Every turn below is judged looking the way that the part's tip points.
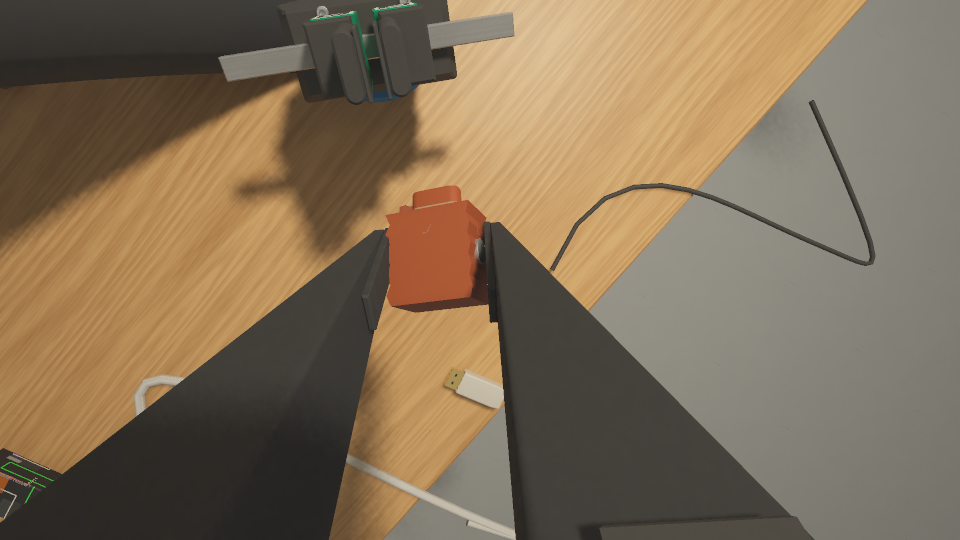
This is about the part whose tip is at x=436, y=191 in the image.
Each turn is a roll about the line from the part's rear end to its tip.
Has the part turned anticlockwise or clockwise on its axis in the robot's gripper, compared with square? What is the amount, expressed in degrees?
Anticlockwise, 17°
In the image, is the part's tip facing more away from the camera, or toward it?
Away
